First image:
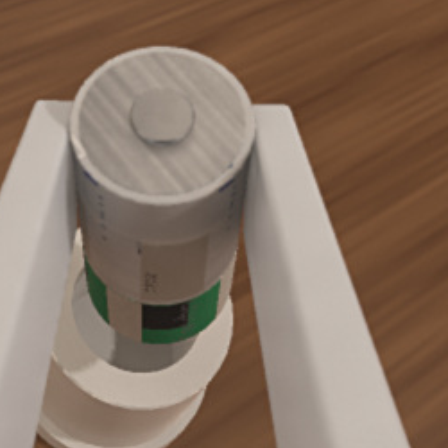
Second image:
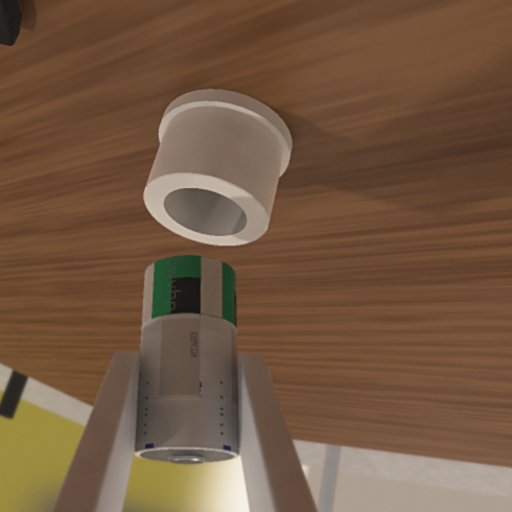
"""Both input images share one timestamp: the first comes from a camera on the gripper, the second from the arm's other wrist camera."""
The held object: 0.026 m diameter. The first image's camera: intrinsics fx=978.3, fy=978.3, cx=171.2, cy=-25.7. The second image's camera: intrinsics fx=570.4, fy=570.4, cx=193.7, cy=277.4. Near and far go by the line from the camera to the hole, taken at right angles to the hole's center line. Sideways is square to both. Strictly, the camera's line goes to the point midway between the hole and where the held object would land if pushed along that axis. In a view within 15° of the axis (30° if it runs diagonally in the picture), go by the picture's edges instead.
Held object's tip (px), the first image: (159,272)
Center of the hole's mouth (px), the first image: (137,304)
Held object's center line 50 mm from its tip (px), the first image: (162,119)
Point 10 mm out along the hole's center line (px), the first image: (149,283)
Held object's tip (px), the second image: (190,274)
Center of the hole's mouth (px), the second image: (204,213)
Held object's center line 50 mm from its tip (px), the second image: (186,456)
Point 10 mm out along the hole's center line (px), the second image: (197,241)
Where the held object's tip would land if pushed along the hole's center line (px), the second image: (209,208)
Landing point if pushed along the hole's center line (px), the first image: (131,321)
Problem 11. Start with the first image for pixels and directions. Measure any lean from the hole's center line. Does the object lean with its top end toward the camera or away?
toward
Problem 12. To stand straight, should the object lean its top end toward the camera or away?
away
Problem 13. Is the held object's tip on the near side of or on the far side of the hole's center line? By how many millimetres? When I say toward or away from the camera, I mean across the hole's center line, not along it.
Near side, 3.7 mm
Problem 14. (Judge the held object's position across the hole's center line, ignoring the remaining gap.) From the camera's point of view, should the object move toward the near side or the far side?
Toward the far side.
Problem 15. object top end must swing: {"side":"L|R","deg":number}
{"side":"R","deg":12}
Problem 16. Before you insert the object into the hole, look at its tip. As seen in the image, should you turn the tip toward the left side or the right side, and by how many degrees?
The left side, 12 degrees
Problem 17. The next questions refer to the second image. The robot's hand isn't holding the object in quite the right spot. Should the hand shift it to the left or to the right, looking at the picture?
It should shift it to the left.
